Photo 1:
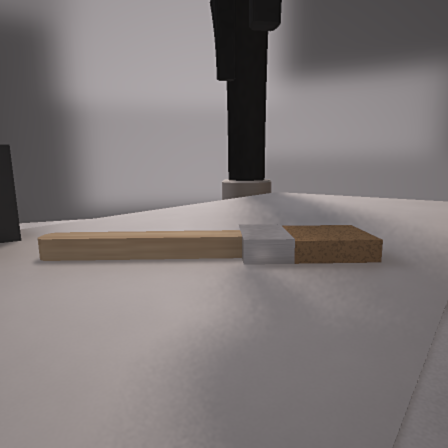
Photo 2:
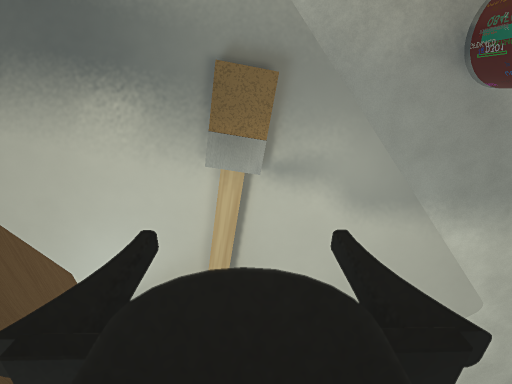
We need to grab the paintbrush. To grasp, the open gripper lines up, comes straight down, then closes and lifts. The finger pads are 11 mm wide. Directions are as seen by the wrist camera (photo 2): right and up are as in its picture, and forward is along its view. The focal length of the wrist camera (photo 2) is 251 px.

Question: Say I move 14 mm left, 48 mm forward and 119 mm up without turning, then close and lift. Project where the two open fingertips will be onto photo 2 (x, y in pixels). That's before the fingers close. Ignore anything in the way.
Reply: [165, 31] and [285, 34]

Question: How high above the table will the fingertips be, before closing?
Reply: 9 mm

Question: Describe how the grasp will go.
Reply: The fingers miss it, and close on air.
